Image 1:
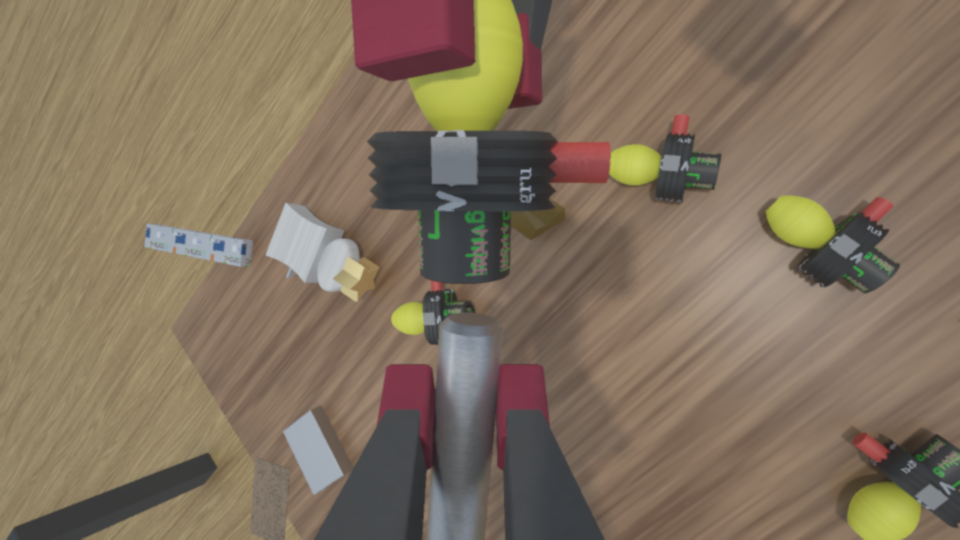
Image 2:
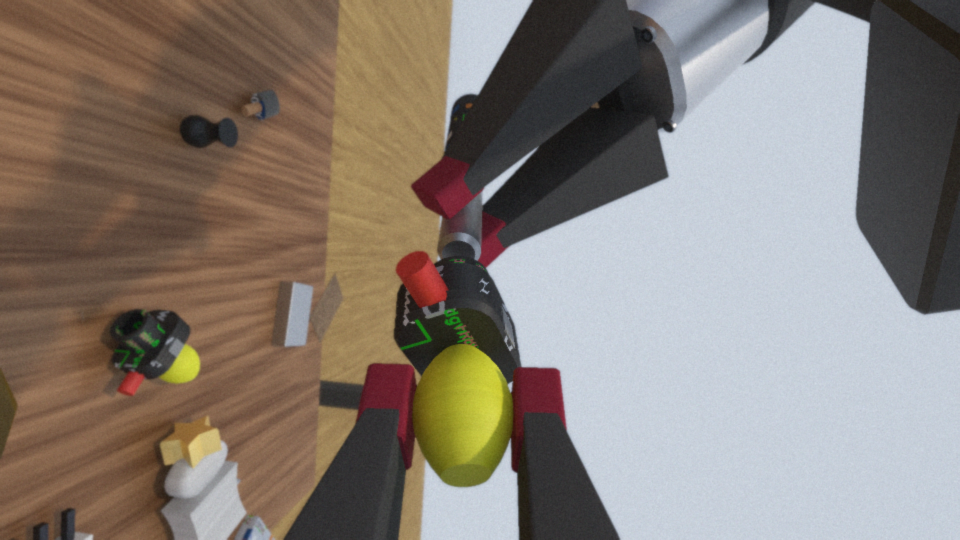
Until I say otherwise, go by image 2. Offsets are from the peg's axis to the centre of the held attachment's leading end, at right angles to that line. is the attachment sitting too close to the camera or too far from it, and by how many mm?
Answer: too far from the camera, 2 mm
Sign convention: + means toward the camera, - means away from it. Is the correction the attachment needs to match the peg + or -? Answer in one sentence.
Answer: The correction is +.
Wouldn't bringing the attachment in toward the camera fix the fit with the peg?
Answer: Yes
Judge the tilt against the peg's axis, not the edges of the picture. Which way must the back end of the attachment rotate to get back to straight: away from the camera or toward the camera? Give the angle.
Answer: Toward the camera, 1.8°
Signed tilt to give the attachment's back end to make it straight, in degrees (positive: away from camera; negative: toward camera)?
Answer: -1.8°
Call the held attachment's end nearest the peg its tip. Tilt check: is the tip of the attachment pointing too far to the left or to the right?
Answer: left
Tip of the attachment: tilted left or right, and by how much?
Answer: Left by 5.1°
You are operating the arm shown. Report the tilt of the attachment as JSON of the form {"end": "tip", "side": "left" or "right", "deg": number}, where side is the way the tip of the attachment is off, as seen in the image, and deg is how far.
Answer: {"end": "tip", "side": "left", "deg": 5.1}
